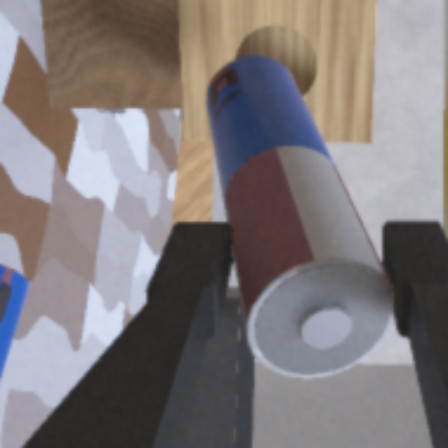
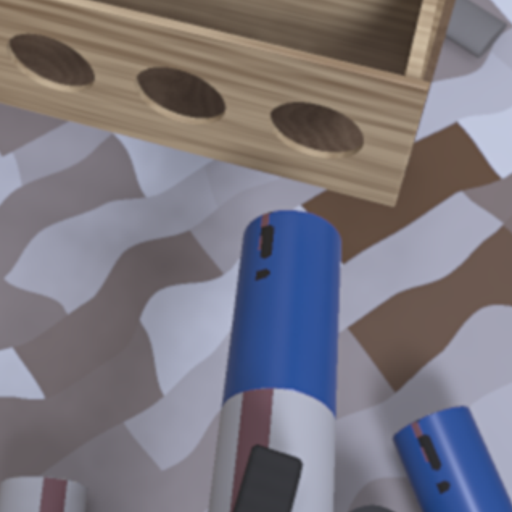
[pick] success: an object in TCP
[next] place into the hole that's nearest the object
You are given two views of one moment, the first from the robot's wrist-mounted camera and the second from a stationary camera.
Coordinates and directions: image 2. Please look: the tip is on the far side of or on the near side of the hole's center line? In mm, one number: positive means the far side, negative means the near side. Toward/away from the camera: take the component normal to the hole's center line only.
4
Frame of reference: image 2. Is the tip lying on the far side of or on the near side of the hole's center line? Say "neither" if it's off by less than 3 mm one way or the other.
far side
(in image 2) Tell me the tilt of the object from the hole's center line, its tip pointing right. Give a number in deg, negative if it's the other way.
-9
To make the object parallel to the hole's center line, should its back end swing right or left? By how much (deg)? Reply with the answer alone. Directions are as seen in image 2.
9 degrees left
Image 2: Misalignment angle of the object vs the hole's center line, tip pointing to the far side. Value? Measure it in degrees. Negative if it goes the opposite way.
14
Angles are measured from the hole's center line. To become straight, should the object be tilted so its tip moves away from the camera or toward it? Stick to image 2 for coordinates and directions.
It should be tilted so its tip moves toward the camera.
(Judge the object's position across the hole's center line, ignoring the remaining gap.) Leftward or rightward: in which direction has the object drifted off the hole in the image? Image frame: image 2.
Rightward
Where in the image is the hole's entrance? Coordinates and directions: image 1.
[275, 66]
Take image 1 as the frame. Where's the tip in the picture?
[251, 97]
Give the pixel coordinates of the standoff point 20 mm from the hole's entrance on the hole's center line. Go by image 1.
[270, 86]
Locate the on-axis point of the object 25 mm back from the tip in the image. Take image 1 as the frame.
[269, 153]
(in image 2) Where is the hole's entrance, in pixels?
[315, 131]
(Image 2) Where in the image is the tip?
[292, 240]
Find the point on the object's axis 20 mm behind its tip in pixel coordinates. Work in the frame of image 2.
[285, 321]
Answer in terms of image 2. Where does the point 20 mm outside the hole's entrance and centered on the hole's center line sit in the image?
[293, 208]
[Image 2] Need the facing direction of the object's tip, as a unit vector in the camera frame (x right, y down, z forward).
[0.11, -0.64, 0.76]
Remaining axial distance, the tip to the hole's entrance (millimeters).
25 mm
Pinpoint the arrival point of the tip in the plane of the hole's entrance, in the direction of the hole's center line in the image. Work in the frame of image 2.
[320, 141]
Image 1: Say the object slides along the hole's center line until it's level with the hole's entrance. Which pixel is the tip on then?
[260, 71]
